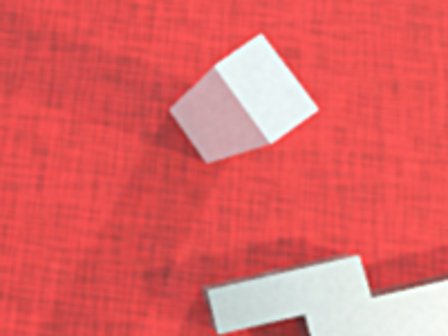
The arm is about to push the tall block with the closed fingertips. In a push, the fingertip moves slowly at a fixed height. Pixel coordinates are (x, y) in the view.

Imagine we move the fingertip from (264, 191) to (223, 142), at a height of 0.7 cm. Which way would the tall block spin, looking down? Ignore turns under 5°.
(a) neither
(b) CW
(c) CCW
a
